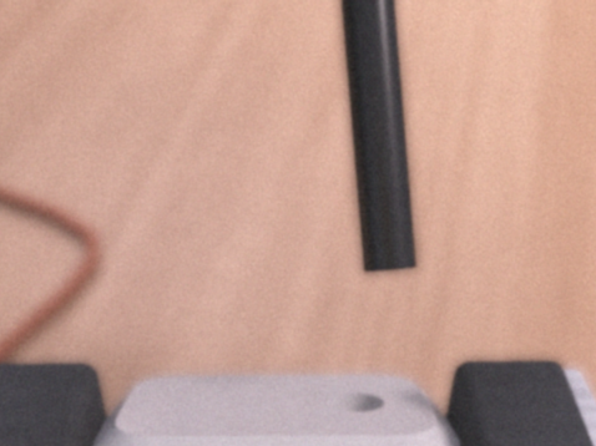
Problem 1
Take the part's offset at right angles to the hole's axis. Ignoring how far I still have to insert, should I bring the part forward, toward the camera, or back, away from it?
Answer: I should bring it back.
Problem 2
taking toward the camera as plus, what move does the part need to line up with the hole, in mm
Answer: -2 mm
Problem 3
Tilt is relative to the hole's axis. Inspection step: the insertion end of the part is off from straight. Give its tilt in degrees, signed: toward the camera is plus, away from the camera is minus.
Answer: 8°
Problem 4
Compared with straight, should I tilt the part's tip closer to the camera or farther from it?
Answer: Farther from the camera.
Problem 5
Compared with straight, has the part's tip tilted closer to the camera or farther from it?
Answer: Closer to the camera.
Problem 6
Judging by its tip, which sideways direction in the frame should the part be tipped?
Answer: Left
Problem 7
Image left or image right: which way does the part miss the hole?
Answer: Image right
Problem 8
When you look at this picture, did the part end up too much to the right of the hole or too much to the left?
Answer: right
